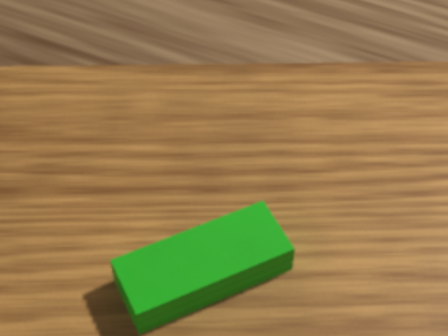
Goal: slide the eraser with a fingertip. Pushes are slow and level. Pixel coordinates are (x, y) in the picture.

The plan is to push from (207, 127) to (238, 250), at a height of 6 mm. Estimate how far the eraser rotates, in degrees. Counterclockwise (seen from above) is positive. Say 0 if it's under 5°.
-38
